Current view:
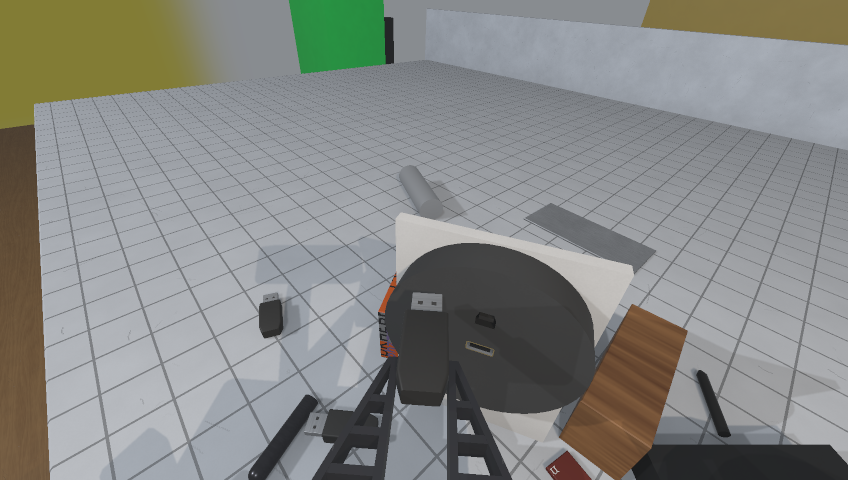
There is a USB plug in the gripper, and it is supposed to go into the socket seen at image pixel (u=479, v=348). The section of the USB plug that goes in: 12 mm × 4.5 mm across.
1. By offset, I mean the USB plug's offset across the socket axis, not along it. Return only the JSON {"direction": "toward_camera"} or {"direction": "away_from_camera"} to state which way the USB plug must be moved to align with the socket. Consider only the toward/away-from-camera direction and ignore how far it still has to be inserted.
{"direction": "away_from_camera"}
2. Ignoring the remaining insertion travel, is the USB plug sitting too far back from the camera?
No.
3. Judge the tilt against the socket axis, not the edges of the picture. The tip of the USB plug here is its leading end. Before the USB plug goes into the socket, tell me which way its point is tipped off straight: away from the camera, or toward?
Away
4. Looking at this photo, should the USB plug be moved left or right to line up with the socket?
It should be moved right.
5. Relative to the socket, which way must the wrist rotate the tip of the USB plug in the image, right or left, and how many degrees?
Right, 17 degrees
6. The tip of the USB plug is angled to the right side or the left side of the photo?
It is angled to the left side.
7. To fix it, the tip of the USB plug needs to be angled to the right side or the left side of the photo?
It needs to be angled to the right side.
